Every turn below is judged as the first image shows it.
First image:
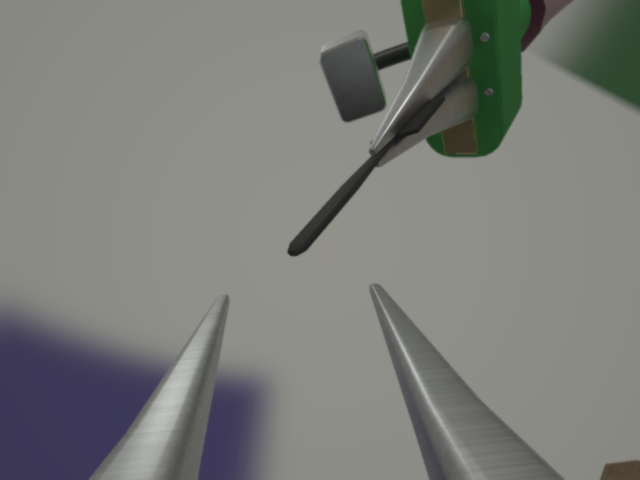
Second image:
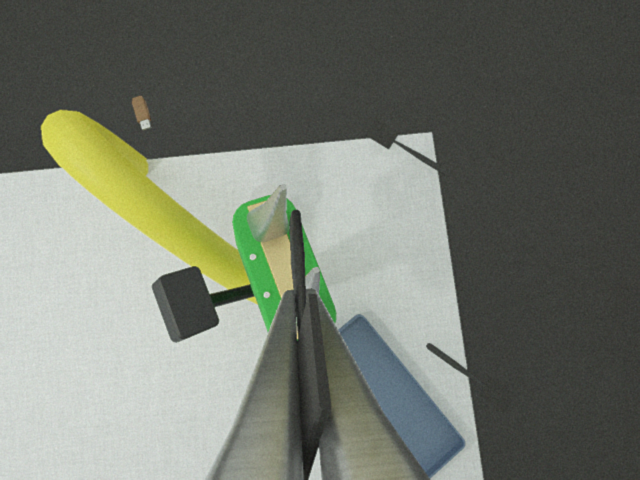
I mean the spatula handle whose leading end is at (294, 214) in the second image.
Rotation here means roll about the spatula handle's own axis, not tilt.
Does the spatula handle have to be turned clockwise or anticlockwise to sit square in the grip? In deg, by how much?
clockwise, 14 deg

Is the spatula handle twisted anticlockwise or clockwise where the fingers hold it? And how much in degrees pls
anticlockwise, 14 deg
